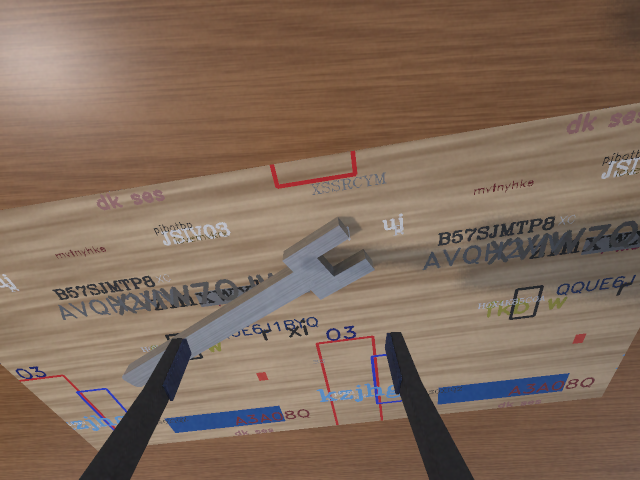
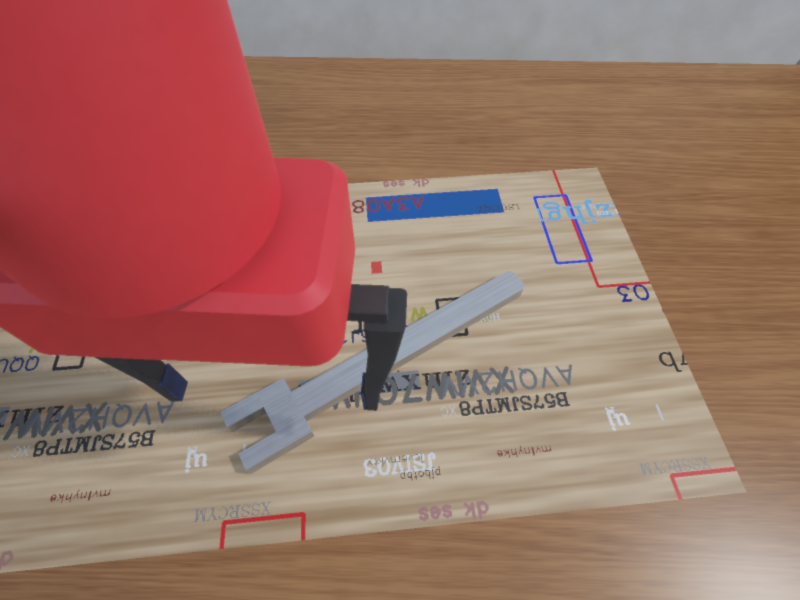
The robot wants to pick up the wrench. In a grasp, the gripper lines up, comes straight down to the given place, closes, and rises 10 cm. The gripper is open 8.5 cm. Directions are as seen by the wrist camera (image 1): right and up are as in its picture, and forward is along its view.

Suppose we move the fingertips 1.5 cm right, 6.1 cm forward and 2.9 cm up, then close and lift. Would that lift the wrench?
Yes.

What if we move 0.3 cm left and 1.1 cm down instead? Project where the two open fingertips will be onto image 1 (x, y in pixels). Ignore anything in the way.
(181, 370) and (377, 364)

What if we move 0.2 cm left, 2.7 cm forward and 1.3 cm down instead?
(206, 354) and (370, 349)
